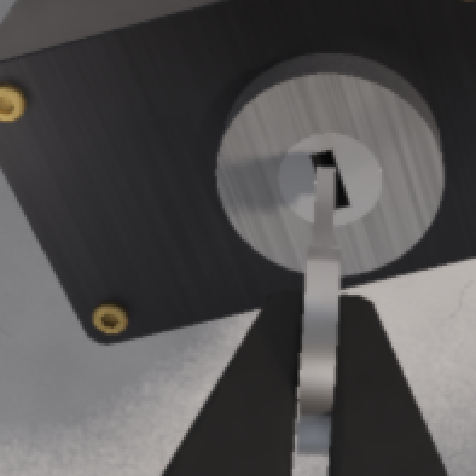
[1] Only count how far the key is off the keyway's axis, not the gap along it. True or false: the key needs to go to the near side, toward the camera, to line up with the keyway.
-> False
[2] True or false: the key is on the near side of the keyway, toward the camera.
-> True
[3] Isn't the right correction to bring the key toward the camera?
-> No
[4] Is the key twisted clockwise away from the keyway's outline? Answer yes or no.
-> Yes
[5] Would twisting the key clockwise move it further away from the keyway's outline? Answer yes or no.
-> Yes
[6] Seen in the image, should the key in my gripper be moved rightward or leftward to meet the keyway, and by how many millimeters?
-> Rightward, 0.7 mm
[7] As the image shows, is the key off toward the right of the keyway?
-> No
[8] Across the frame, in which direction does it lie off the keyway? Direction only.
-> left
